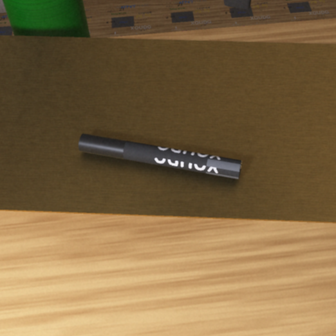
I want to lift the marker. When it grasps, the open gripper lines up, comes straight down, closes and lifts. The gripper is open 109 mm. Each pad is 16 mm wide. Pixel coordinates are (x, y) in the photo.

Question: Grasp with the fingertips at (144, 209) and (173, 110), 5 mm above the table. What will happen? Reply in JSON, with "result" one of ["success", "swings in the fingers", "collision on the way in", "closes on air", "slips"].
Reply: {"result": "success"}
